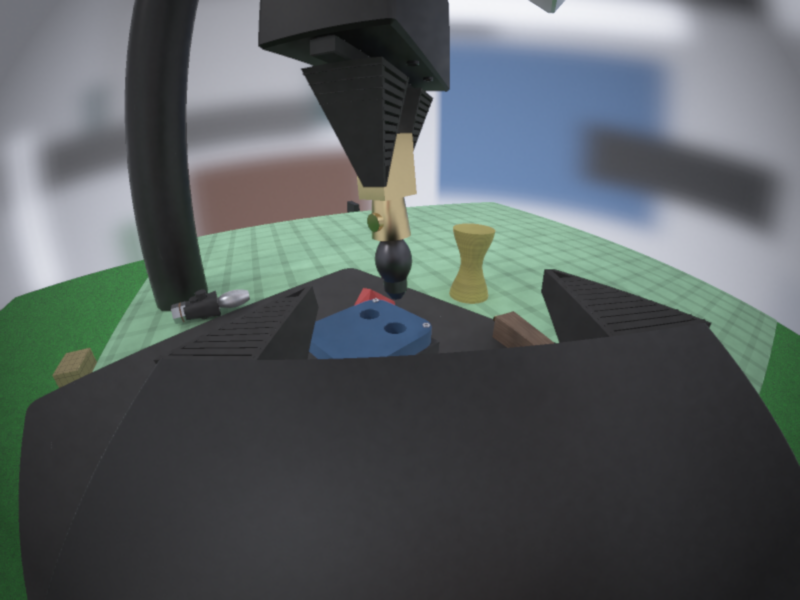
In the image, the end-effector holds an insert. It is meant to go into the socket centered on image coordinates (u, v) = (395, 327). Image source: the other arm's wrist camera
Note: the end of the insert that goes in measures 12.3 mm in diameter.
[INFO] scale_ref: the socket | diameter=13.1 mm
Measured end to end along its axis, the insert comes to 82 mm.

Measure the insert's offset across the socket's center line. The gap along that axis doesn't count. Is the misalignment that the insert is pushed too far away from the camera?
No

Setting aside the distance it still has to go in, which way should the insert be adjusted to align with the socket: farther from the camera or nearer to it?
Farther

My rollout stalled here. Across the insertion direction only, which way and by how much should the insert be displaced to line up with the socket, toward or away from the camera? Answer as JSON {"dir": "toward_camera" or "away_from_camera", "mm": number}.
{"dir": "away_from_camera", "mm": 9}

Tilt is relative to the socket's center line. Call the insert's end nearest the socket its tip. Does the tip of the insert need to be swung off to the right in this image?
No.

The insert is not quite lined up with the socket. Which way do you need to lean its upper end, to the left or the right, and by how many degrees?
To the right, 4°

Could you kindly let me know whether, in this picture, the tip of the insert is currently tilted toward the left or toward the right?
The tip is tilted toward the right.

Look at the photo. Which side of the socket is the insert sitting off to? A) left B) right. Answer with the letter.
B
